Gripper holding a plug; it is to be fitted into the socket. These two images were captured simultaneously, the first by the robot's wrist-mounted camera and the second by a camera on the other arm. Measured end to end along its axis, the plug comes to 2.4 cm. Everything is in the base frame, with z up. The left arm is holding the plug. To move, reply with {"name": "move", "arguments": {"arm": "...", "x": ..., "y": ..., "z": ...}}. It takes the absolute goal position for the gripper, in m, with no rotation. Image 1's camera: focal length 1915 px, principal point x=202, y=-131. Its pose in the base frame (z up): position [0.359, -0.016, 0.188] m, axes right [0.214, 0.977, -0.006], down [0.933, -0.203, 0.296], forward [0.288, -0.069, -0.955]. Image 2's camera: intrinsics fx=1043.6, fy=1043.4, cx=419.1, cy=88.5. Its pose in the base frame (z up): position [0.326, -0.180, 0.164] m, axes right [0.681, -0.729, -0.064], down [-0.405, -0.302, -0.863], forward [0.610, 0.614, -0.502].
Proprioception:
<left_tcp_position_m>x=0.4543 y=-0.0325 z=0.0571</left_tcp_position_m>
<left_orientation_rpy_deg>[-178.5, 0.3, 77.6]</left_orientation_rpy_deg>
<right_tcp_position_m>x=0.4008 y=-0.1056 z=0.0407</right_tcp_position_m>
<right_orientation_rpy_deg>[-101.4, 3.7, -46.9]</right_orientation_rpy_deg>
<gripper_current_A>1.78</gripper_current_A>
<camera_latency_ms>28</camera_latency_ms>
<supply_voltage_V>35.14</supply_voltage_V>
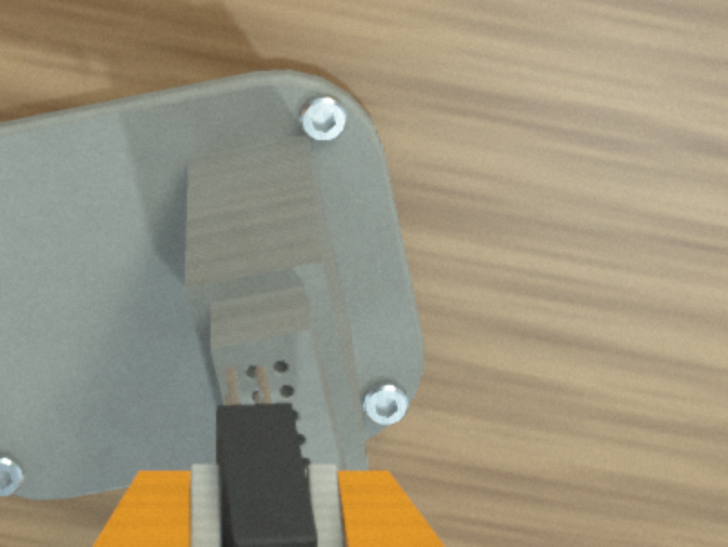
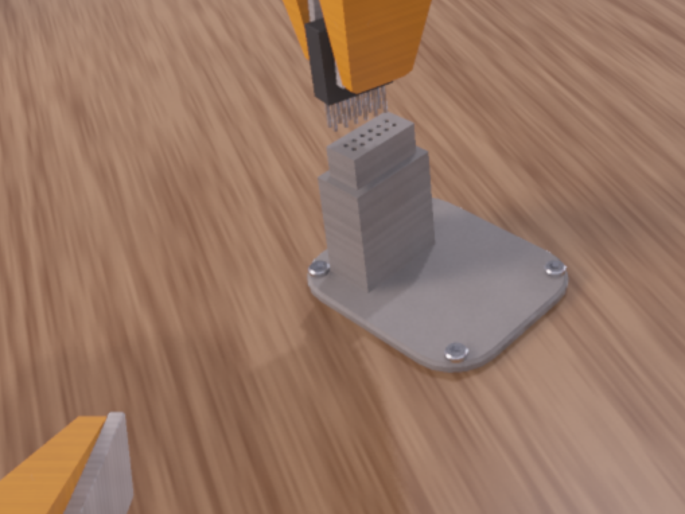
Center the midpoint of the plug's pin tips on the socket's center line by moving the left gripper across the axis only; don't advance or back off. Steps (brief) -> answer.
Now at x=0.4543 y=-0.0325 z=0.0571
Move by x=0.0052 y=0.0023 z=0.0000
x: 0.4543 + 0.0052 = 0.4595
y: -0.0325 + 0.0023 = -0.0302
z: 0.0571 + 0.0000 = 0.0571
Final answer: {"name": "move", "arguments": {"arm": "left", "x": 0.4595, "y": -0.0302, "z": 0.0571}}
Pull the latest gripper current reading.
1.78 A
